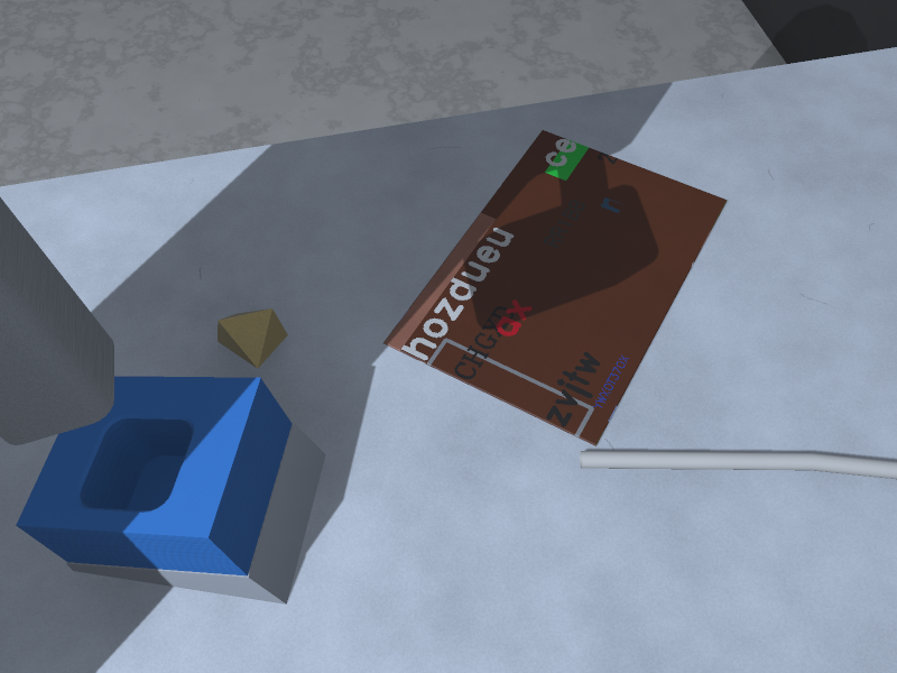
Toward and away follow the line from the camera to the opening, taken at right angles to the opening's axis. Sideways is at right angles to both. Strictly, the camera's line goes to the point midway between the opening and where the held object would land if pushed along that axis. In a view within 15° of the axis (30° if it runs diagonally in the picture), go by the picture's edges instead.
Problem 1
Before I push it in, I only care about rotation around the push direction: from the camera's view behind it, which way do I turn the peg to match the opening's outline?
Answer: Clockwise
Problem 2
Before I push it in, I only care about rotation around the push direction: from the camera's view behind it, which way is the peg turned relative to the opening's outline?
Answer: Counterclockwise
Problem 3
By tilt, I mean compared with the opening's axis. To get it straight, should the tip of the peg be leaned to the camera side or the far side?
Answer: Lean it 3° to the camera side.
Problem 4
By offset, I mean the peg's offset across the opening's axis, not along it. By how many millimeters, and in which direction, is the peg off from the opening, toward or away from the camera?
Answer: 1.3 mm away from the camera
